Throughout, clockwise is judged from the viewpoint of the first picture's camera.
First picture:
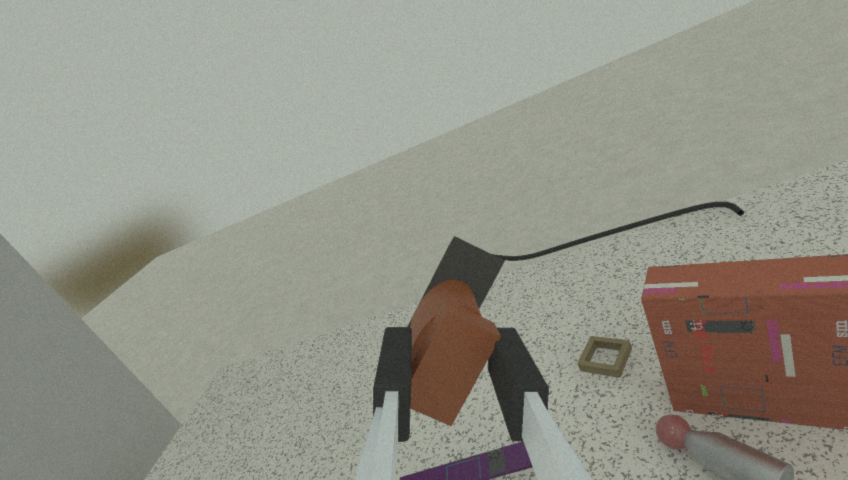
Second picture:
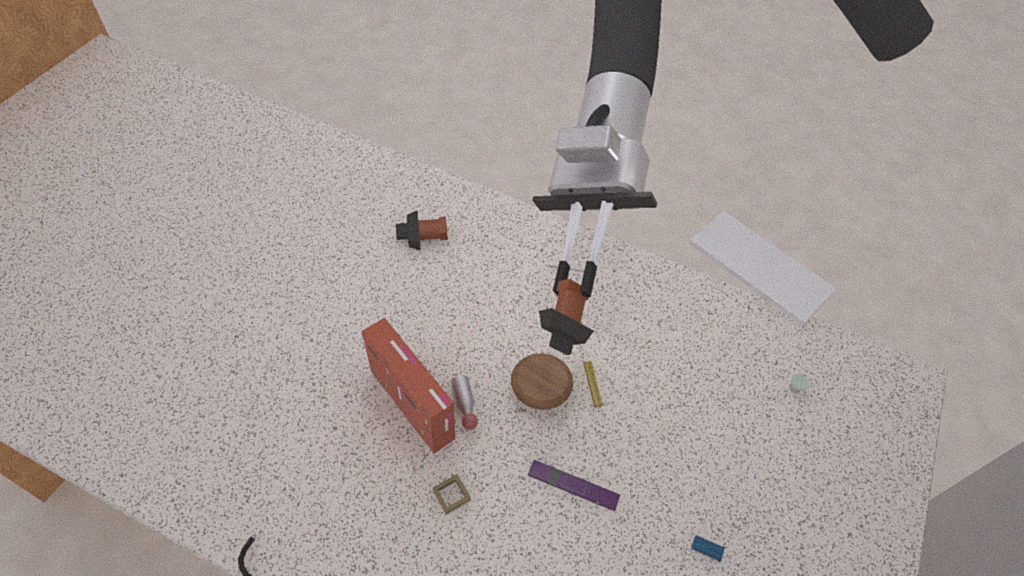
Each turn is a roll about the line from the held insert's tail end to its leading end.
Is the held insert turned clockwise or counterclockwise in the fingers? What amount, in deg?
26° clockwise
